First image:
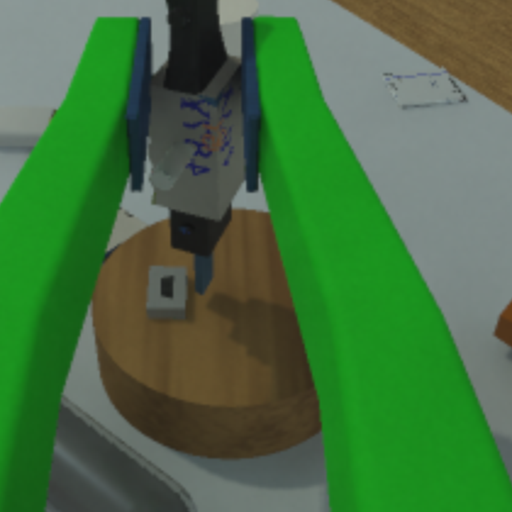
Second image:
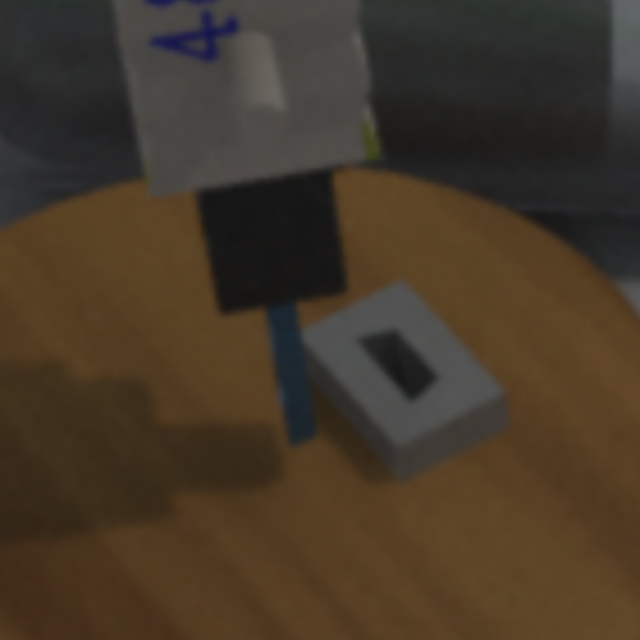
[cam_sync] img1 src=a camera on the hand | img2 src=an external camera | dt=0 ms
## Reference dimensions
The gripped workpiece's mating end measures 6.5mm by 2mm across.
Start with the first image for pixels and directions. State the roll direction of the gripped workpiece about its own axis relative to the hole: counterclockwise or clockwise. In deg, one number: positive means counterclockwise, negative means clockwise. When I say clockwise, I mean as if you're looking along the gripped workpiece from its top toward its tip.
-22

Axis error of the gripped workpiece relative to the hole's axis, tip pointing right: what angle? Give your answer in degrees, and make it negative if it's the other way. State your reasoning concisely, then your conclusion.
Tip at x=204, y=285
50 mm back along its center line: x=197, y=100
If it were straight, that would be at x=202, y=97
The difference has a component of 5.5 px left
At about 5.27 px/mm, that's 5.5 / 5.27 = 1.0 mm
Its top leans asin(1.0 / 50) = 1° that way, so its tip points right
Answer: 1
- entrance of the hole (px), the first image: x=167, y=286
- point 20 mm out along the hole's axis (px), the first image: x=164, y=219
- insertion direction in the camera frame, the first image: [0.00, 0.86, 0.52]
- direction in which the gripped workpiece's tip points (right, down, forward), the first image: [0.02, 0.85, 0.53]
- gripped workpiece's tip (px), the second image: x=297, y=414
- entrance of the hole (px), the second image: x=400, y=362
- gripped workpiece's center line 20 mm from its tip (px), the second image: x=263, y=192
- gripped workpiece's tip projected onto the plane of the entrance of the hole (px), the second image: x=297, y=416
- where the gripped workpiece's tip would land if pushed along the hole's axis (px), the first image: x=204, y=286

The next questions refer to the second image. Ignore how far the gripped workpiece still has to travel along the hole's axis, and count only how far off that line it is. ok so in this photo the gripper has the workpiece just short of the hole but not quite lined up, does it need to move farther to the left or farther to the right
farther to the right

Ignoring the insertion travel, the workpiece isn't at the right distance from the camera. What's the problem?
It's too close to the camera.
